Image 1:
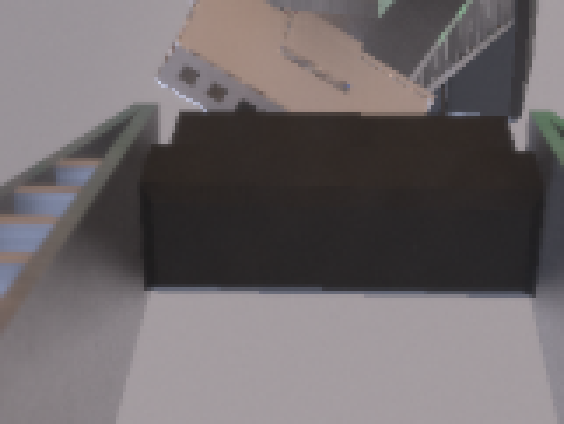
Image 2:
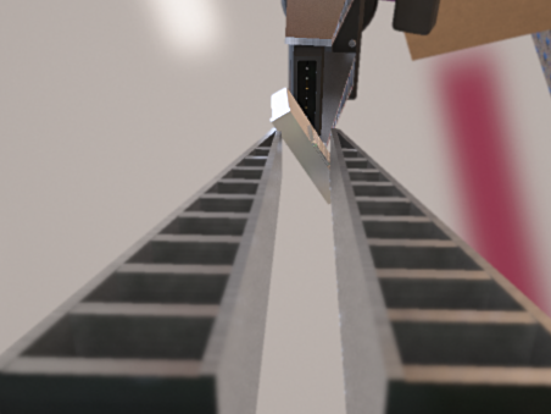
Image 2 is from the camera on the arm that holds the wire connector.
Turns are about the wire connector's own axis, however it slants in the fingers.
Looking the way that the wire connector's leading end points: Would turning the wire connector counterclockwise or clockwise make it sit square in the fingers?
Clockwise
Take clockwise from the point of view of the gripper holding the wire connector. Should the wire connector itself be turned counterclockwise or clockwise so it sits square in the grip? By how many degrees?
Clockwise, 31°
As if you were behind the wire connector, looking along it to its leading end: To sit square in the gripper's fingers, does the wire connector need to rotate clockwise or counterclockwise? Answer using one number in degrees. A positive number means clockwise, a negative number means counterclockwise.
+31
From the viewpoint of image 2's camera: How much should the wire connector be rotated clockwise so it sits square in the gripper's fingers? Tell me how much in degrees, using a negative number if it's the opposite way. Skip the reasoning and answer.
+31
